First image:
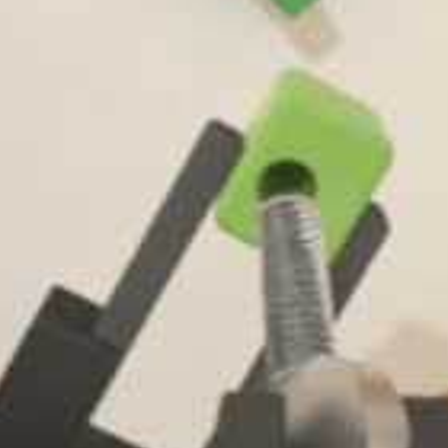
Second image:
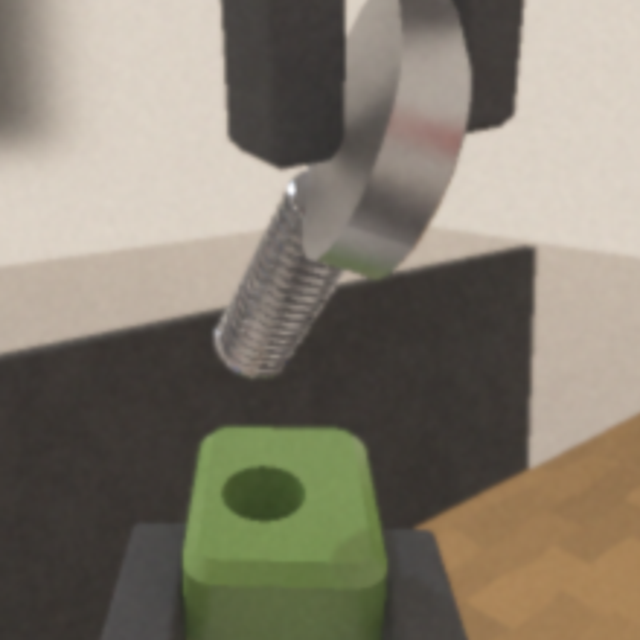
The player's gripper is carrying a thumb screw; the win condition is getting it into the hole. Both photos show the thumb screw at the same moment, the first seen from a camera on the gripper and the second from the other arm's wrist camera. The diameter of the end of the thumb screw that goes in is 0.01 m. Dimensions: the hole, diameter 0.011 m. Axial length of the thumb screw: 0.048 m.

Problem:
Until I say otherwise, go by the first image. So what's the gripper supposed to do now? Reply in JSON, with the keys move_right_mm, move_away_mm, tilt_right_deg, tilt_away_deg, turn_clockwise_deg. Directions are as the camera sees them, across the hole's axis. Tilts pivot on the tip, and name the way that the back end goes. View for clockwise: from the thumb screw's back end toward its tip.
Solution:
{"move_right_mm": -0.1, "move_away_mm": 3.6, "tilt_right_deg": -5, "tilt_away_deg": -32, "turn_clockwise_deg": 0}
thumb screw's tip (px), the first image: [287, 212]
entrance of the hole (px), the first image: [287, 188]
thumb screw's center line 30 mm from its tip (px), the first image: [308, 411]
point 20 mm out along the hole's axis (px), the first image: [287, 237]
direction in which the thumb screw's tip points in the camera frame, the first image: [-0.10, -0.68, 0.72]
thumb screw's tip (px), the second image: [251, 346]
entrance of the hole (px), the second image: [263, 492]
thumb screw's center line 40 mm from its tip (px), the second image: [391, 97]
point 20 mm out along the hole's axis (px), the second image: [264, 353]
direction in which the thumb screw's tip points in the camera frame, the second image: [-0.31, 0.68, 0.66]
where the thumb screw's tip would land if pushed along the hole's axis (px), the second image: [251, 476]
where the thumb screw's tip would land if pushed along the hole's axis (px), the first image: [287, 168]
